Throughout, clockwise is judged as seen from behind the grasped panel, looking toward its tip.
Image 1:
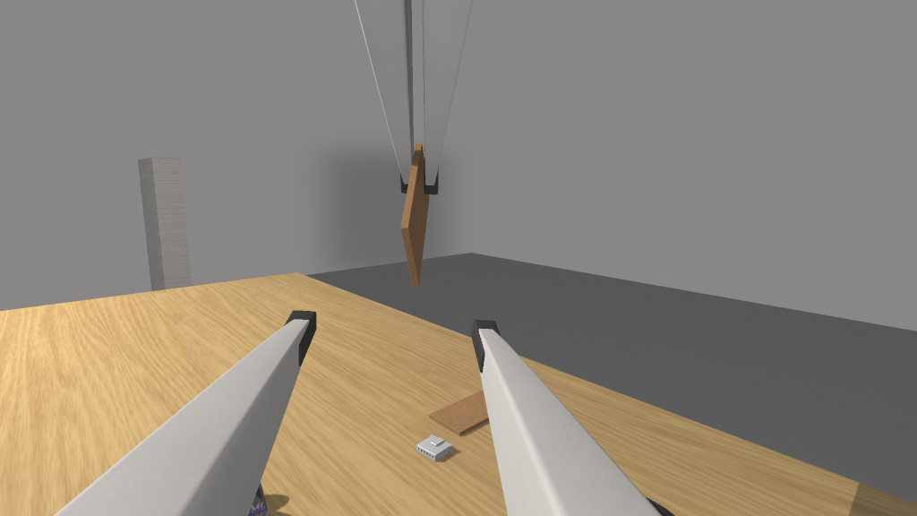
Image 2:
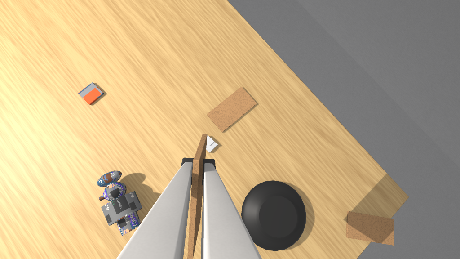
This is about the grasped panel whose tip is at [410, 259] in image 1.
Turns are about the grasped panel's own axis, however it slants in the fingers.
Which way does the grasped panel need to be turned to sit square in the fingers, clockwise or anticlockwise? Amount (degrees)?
6 degrees anticlockwise
